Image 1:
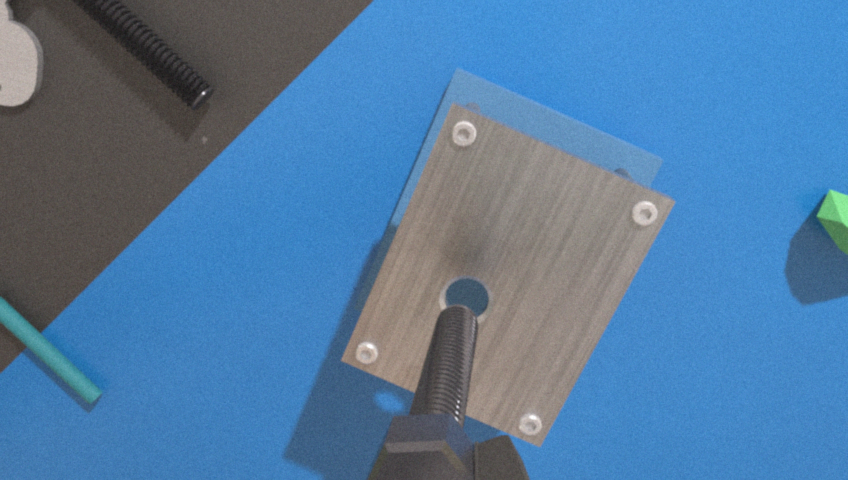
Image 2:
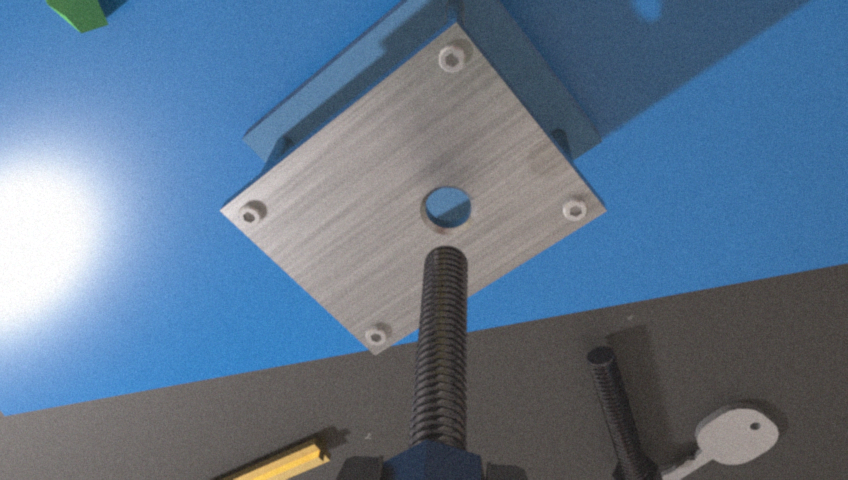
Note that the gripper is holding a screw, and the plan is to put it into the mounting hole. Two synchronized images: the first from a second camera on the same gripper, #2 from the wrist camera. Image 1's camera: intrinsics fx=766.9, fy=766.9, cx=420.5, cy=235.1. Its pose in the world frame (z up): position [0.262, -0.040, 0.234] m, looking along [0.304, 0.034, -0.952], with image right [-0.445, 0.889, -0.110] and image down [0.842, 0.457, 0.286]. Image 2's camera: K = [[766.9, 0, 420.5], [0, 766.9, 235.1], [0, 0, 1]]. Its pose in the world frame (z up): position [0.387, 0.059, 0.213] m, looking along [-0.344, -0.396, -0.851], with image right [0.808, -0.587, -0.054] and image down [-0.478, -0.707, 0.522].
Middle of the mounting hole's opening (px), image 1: [466, 300]
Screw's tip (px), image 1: [457, 323]
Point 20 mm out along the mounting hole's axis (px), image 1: [461, 332]
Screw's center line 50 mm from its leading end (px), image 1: [434, 429]
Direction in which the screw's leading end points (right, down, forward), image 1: [0.13, -0.25, 0.96]
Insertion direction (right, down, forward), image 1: [0.11, -0.29, 0.95]
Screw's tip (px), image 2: [446, 262]
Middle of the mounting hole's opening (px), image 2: [448, 210]
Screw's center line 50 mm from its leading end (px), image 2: [438, 432]
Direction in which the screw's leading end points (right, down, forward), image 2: [0.06, -0.55, 0.83]
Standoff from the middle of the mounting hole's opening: 19 mm
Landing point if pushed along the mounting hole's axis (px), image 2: [448, 218]
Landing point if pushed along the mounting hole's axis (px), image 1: [462, 293]
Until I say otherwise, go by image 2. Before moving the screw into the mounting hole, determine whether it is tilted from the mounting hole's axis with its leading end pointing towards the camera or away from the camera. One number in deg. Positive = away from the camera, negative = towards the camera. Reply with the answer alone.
-2
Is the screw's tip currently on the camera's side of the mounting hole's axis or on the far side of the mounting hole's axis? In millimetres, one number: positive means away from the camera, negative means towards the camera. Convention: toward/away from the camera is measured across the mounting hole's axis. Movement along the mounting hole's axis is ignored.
+2
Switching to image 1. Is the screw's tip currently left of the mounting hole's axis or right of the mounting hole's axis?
Left
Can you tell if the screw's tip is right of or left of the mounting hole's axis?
Left
